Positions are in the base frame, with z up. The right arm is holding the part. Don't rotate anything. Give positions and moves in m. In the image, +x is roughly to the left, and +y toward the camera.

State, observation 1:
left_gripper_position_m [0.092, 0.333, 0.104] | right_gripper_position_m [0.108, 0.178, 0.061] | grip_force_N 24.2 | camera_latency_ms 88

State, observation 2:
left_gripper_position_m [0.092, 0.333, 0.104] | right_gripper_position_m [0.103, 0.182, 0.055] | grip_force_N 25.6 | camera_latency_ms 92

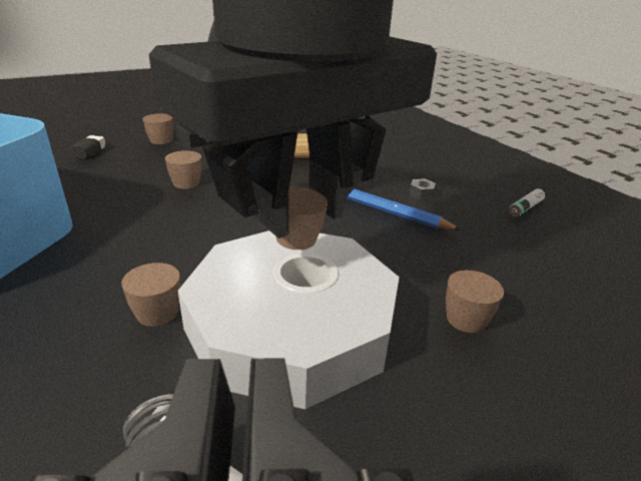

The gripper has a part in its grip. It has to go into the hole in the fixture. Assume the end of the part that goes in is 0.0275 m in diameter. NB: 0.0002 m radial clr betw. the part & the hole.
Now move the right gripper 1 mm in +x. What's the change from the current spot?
[0.001, 0.000, 0.000]
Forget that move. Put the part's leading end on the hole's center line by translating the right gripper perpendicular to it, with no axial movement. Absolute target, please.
[0.096, 0.192, 0.055]
